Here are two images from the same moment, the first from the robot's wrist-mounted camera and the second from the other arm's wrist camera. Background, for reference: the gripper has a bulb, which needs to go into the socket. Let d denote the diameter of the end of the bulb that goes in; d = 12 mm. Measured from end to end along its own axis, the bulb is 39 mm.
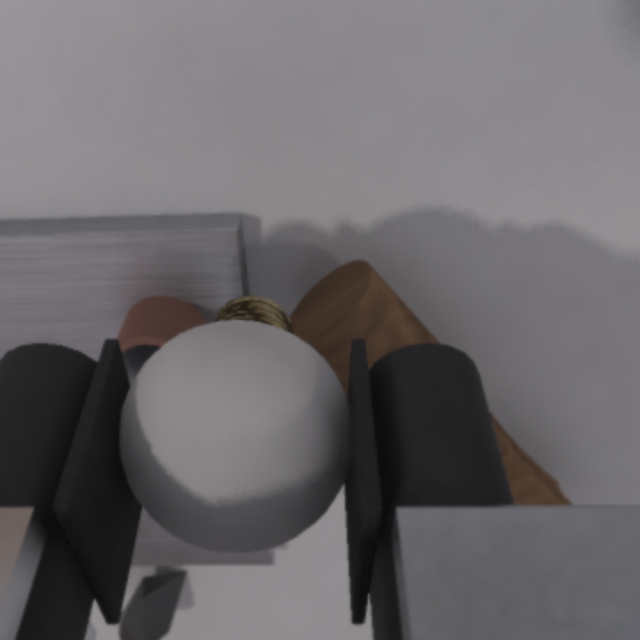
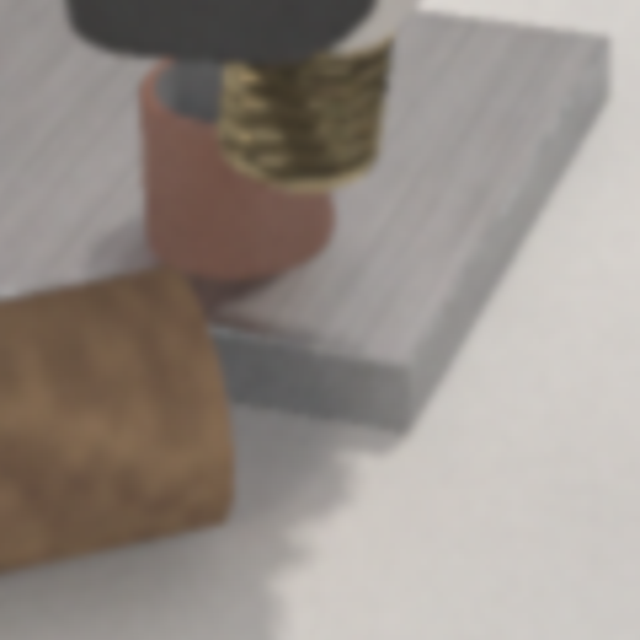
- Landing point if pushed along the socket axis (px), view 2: (299, 219)

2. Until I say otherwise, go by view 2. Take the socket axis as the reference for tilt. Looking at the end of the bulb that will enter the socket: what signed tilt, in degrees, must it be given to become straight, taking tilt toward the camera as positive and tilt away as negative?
4°

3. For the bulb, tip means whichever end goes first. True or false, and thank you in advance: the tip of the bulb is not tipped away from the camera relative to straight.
False
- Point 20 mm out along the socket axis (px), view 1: (125, 462)
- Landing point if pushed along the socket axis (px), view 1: (256, 311)

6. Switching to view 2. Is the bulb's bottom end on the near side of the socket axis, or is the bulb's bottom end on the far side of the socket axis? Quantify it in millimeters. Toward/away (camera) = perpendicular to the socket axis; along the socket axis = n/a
21.0 mm to the near side

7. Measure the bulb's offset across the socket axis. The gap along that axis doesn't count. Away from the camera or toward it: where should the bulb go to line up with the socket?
Away from it
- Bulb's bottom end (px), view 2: (298, 148)
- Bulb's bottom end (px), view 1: (253, 332)

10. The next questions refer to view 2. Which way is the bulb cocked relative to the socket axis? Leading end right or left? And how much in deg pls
7° left

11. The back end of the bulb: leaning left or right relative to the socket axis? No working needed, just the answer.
Right
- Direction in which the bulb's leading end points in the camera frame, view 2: [-0.06, 0.80, 0.60]
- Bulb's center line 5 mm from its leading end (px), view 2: (305, 90)
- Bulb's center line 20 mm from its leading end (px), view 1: (243, 404)

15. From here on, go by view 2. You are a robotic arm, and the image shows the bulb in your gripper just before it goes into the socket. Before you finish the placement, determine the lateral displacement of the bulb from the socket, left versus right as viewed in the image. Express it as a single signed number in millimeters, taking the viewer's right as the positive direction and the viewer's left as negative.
+4.6 mm
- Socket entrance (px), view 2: (235, 84)
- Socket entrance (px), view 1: (153, 377)
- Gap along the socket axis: 5.8 mm

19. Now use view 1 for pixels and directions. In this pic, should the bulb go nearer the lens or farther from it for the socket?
Farther

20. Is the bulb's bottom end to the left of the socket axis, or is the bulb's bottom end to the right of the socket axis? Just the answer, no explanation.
Right

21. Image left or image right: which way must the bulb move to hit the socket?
Image left

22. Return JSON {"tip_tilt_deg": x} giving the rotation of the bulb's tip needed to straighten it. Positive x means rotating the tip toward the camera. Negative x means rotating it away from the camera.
{"tip_tilt_deg": 8}
